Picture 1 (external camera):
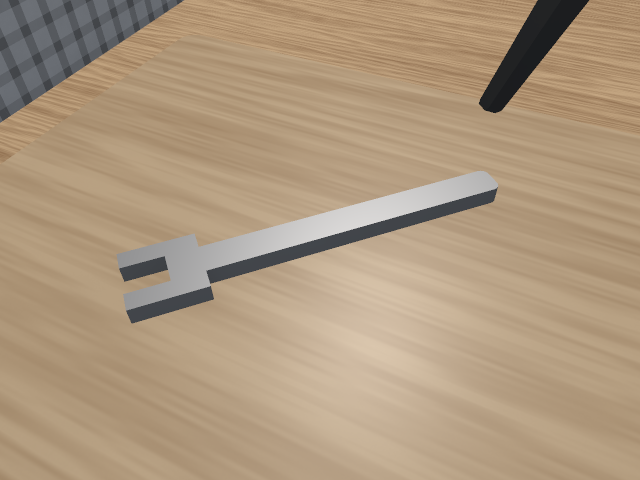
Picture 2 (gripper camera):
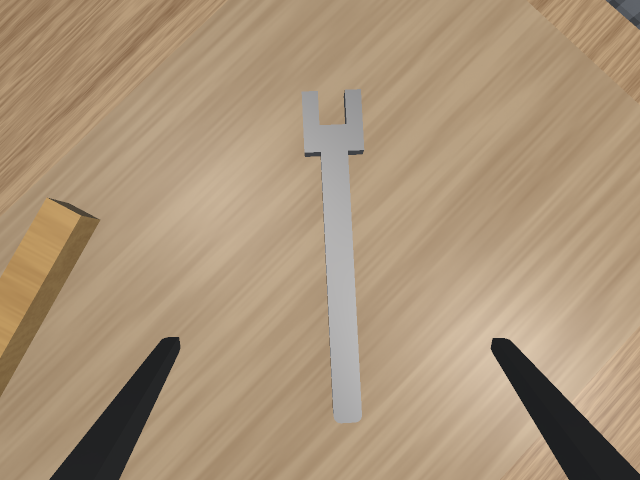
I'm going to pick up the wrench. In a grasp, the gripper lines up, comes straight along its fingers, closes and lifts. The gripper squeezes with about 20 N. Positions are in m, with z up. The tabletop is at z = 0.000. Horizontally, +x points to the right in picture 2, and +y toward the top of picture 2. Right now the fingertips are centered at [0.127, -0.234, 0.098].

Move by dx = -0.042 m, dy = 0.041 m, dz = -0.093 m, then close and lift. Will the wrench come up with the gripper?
No
